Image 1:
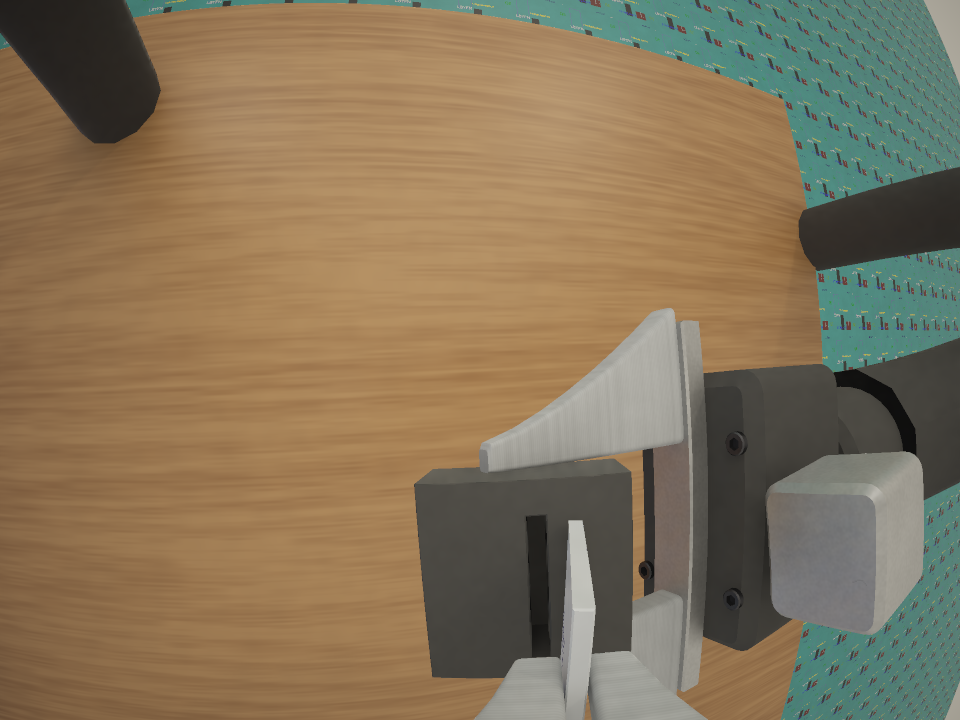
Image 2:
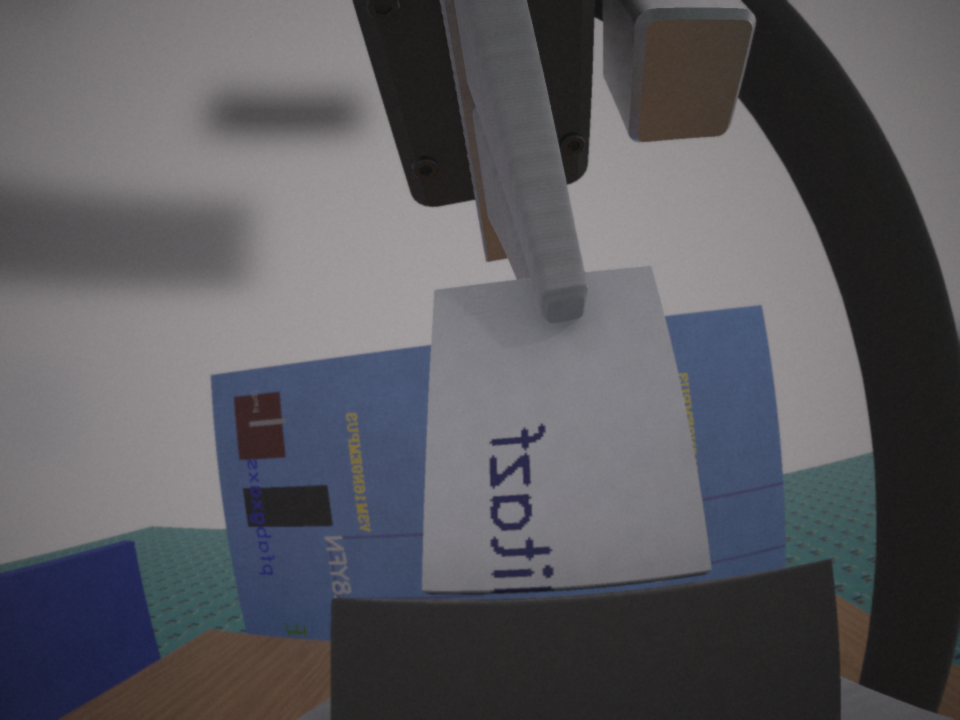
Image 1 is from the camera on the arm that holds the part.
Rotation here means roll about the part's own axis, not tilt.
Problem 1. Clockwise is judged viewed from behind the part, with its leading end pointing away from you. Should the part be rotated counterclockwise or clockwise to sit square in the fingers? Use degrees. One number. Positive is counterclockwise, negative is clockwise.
4
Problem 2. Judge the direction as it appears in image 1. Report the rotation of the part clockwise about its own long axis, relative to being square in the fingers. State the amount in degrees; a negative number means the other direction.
4
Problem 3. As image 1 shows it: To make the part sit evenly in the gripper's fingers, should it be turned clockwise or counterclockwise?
Counterclockwise
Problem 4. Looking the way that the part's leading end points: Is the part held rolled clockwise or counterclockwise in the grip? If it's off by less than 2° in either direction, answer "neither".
Clockwise
